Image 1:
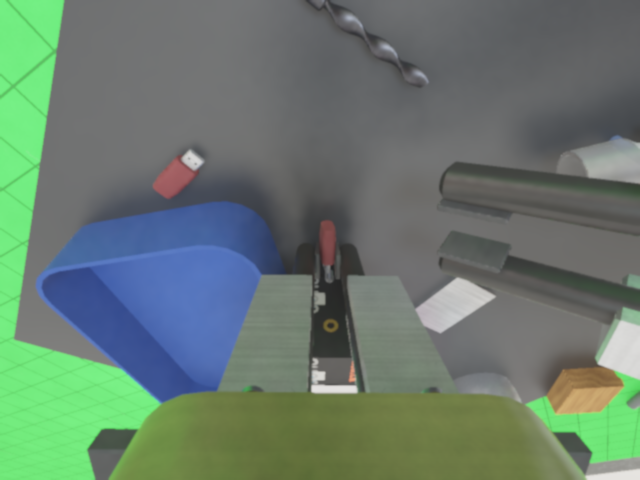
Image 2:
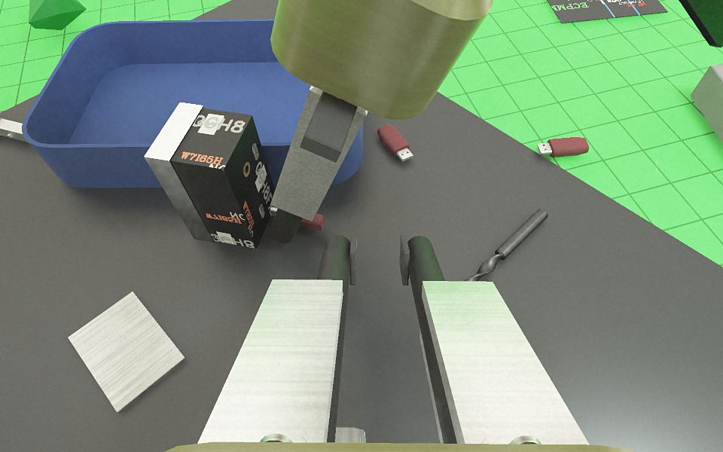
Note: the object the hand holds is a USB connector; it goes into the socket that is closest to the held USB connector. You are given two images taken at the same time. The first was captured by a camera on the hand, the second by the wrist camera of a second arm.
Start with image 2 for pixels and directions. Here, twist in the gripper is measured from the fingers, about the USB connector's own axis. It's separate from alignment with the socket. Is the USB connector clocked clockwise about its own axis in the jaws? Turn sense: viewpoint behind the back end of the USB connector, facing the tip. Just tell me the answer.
No
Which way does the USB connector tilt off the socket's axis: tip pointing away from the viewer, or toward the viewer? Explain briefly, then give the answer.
If it were straight, the USB connector would be seen about 70° from end-on
It's seen about 75° from end-on
Its back end leans 75 - 70 = 5° away from the viewer, so its tip points toward the viewer
Final answer: Toward
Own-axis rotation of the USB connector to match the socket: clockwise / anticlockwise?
Clockwise
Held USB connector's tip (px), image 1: [326, 269]
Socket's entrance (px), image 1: [329, 275]
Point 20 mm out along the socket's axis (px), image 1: [330, 249]
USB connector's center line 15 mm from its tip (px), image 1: [327, 247]
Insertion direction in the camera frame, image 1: [-0.01, 0.76, 0.65]
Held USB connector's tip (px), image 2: [271, 210]
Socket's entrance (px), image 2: [261, 211]
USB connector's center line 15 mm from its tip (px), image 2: [298, 217]
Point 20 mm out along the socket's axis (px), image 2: [297, 217]
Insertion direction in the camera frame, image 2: [-0.97, -0.17, 0.15]
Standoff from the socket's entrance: 4.7 mm
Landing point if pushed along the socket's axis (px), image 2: [263, 209]
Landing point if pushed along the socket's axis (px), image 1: [326, 274]
